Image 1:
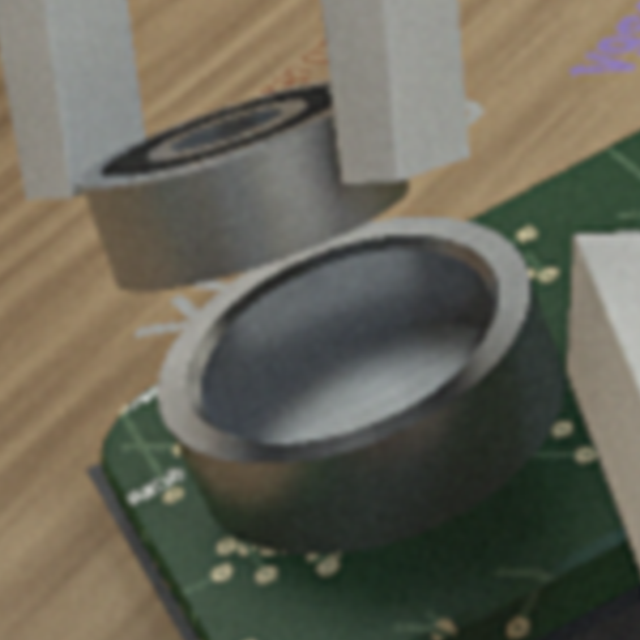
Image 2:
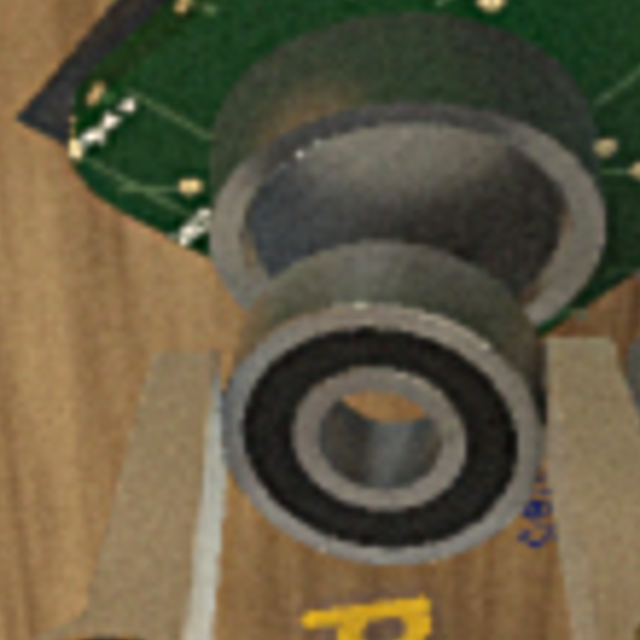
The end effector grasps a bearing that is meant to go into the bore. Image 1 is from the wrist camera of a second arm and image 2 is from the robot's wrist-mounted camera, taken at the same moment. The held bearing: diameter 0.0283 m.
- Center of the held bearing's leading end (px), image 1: (261, 232)
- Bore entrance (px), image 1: (340, 334)
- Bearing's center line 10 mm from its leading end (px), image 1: (226, 129)
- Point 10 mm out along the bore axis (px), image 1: (304, 249)
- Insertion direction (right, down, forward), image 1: [0.38, 0.79, 0.48]
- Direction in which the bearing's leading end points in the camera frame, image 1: [0.33, 0.93, 0.18]
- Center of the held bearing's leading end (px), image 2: (391, 374)
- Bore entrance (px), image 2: (407, 239)
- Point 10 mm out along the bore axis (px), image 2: (410, 324)
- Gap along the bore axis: 1.4 cm
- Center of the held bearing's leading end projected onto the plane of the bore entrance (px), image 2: (387, 256)
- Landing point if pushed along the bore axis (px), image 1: (312, 350)

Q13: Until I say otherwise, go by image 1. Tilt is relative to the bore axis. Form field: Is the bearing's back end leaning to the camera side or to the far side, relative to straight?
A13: The back end leans 18.2° to the far side.

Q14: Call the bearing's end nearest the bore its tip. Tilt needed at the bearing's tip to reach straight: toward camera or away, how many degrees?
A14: Away, 18.2°

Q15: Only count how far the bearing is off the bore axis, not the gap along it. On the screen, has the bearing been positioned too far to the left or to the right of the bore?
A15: It has been positioned too far to the left.

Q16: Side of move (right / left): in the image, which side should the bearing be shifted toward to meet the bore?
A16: Right
